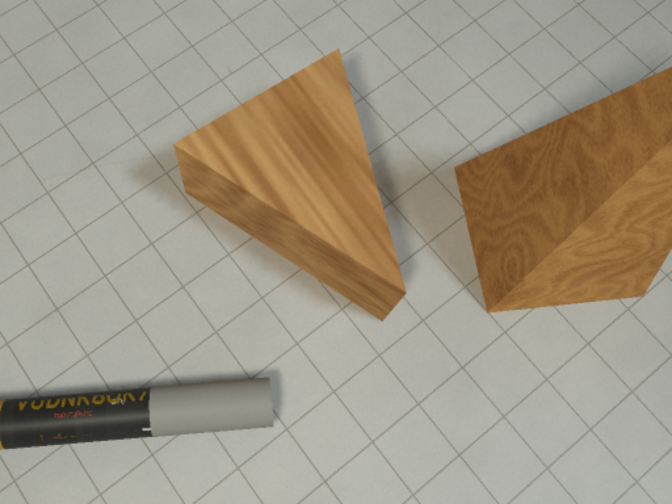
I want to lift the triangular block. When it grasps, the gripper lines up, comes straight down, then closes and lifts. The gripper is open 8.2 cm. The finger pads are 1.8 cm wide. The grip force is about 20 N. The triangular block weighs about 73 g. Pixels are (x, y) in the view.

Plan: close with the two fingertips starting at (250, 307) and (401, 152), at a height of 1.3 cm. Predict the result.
It's held firmly, and lifts cleanly.
